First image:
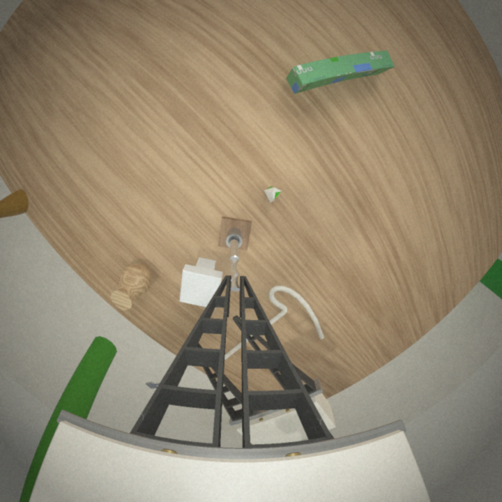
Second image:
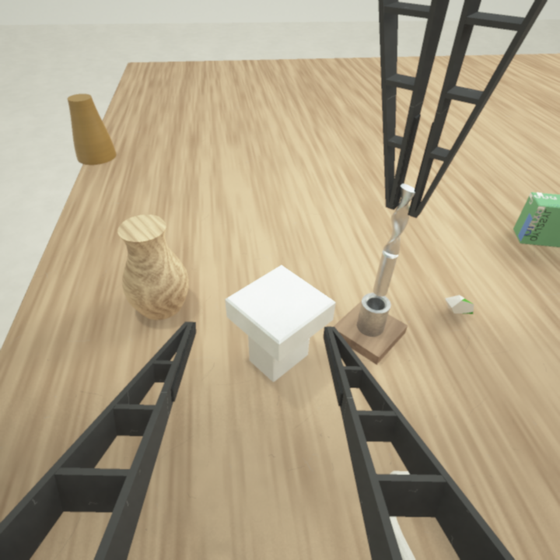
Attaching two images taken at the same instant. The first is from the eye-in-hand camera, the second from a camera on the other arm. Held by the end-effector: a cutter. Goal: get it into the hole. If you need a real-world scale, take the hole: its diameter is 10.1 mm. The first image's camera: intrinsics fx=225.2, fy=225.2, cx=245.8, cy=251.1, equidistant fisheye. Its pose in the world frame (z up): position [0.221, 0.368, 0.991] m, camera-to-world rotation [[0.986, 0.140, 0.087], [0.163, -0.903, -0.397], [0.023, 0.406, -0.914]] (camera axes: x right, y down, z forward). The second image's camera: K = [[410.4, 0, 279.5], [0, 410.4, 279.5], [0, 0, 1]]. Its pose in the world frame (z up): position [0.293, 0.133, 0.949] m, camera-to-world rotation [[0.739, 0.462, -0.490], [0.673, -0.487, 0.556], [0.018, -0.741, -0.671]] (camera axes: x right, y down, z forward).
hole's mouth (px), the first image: [234, 241]
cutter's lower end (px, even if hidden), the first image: [234, 242]
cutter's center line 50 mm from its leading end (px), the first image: [234, 274]
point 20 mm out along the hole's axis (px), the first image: [233, 249]
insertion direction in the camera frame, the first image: [-0.02, -0.41, 0.91]
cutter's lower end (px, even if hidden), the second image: [379, 291]
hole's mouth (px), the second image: [376, 302]
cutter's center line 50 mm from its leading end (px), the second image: [399, 220]
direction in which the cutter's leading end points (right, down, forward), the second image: [0.01, 0.66, 0.75]
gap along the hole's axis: 7.1 mm
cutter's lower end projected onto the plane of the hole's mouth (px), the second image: [377, 301]
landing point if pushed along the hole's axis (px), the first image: [234, 240]
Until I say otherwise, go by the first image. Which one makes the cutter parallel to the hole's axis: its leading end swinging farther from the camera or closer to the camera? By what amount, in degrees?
farther, 5.8°
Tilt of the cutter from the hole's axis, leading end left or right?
left
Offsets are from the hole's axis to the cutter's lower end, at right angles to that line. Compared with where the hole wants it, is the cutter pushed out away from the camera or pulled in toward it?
Pulled in
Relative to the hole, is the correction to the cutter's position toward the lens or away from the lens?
Away from the lens
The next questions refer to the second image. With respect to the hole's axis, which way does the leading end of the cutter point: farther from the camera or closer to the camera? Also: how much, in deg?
farther, 6.3°
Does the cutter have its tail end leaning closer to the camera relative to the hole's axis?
yes
